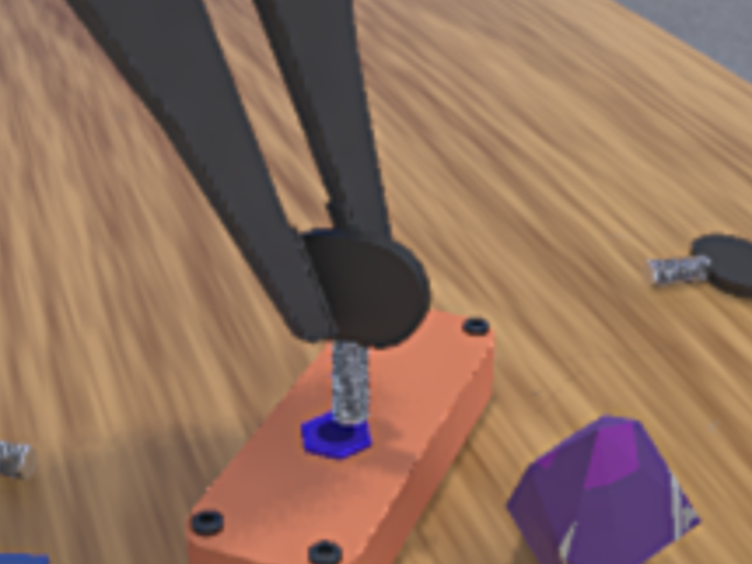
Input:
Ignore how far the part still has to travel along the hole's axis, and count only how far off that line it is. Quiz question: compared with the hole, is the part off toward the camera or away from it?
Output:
Away from it
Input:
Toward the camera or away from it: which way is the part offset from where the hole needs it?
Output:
Away
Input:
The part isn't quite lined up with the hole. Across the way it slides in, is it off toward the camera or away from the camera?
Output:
away
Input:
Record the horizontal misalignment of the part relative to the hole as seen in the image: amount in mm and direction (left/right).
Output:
3 mm right
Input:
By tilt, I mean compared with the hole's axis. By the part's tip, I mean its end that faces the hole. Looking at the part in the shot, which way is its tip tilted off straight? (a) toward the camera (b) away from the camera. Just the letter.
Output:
a
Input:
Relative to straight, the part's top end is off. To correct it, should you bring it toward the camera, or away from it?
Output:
toward
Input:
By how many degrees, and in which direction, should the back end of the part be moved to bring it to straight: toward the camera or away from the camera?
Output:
5°, toward the camera
